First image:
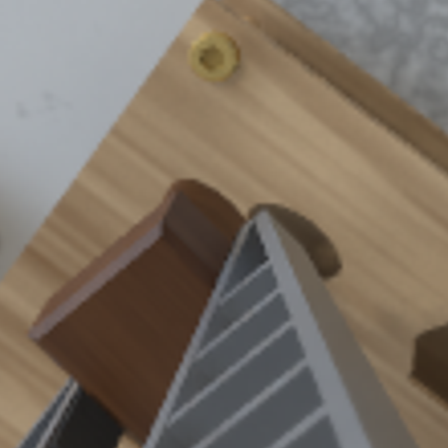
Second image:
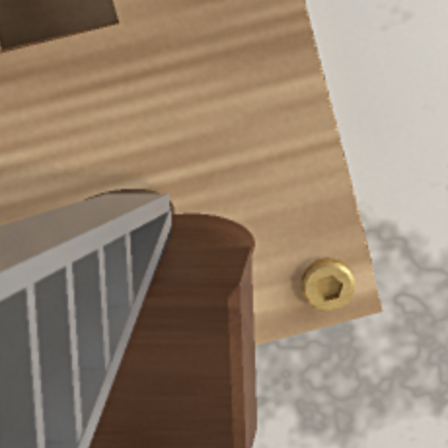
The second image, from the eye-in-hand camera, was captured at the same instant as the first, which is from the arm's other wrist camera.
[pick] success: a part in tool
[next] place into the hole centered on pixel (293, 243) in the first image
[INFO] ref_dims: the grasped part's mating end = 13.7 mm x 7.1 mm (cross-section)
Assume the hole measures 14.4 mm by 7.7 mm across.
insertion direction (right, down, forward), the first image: [0.12, -0.18, 0.98]
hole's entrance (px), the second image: (113, 222)
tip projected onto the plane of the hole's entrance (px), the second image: (195, 208)
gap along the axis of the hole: 12 mm
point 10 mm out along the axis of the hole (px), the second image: (107, 253)
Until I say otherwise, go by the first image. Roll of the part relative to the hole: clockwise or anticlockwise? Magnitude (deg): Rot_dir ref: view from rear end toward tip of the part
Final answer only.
13 degrees clockwise
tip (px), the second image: (193, 243)
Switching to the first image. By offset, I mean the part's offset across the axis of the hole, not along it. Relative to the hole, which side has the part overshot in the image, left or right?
Left
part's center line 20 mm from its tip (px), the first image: (181, 293)
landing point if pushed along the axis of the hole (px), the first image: (238, 193)
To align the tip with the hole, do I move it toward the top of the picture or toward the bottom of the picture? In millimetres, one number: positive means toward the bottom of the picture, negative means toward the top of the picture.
+6
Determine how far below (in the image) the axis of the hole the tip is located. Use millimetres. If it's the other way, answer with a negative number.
-6
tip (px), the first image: (212, 222)
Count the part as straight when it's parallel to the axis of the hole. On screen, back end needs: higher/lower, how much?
Higher, 4°
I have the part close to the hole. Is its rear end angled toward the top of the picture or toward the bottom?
Bottom
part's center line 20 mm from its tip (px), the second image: (162, 322)
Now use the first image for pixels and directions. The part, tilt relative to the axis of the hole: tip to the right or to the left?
left
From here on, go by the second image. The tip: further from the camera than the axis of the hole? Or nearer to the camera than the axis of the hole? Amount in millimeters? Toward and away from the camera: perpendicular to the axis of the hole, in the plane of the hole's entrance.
3 mm nearer
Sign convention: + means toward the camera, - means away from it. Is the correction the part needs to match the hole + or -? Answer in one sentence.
The correction is -.
